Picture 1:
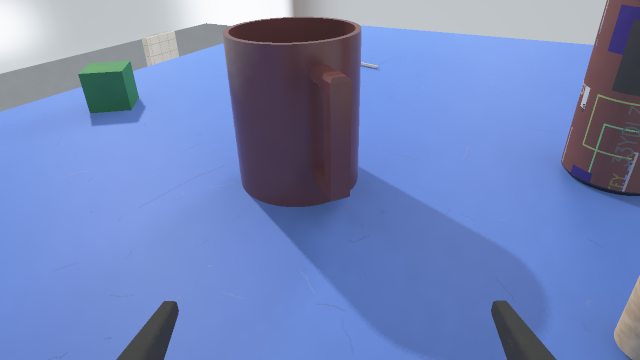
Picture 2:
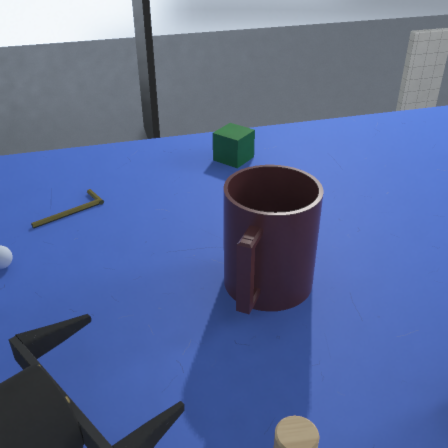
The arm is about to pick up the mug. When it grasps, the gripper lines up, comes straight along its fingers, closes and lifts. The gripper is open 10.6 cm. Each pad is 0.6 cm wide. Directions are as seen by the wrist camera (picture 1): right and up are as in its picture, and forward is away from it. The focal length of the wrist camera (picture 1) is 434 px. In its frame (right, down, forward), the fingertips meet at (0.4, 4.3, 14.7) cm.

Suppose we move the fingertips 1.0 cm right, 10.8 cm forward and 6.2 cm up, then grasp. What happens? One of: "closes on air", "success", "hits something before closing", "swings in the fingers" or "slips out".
success

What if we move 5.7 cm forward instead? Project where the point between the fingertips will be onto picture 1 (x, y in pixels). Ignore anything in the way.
(329, 270)

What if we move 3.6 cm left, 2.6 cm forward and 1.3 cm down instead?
(239, 320)
